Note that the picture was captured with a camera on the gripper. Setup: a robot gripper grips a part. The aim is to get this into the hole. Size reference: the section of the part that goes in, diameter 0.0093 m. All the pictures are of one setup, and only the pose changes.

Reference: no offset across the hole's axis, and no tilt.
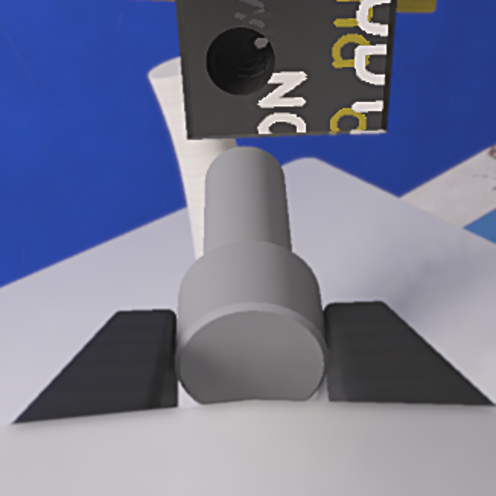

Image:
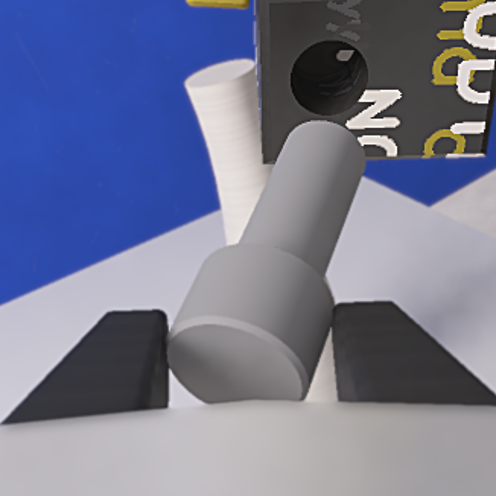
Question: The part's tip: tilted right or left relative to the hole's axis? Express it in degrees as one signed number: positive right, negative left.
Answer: 21

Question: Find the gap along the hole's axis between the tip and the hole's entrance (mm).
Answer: 20

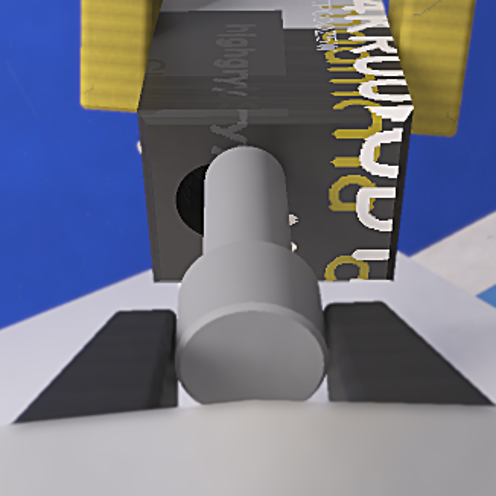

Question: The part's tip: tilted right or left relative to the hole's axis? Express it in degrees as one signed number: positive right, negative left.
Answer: -2

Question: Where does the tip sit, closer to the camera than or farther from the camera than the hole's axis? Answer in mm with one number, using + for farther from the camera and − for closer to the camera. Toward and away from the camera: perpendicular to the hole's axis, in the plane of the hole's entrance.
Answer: -3

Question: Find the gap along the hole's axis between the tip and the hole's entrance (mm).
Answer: 0
